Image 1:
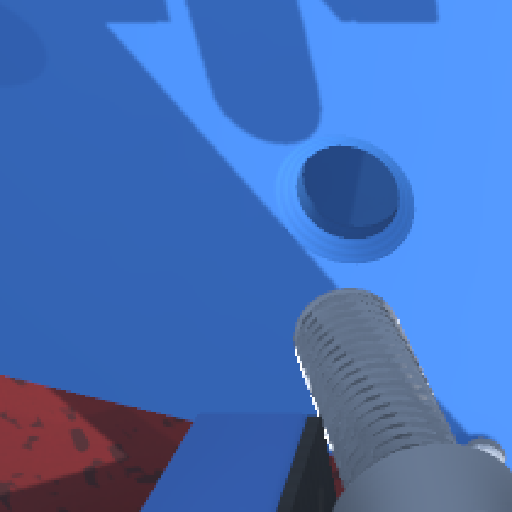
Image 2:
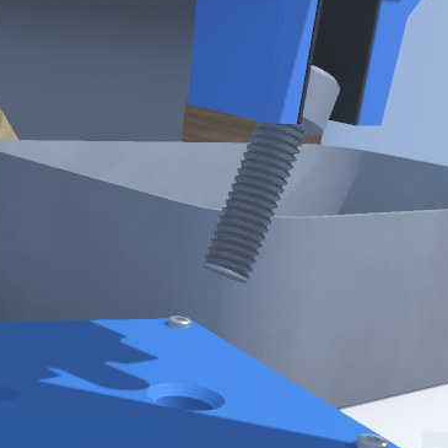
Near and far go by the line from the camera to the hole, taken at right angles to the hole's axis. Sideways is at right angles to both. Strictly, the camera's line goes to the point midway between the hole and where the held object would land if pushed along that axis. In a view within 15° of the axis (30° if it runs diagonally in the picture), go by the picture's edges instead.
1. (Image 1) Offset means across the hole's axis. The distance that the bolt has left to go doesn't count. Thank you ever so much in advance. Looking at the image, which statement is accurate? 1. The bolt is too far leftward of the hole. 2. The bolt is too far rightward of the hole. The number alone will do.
2

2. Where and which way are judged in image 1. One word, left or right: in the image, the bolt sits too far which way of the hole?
right

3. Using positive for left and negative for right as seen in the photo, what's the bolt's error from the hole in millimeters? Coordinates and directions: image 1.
-4.6 mm

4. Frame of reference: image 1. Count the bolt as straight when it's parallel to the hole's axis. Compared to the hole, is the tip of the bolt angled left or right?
Left.

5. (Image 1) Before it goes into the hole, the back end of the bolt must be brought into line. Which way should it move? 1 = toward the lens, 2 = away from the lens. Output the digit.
2

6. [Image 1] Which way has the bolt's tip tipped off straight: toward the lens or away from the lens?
Away from the lens, by 10°.
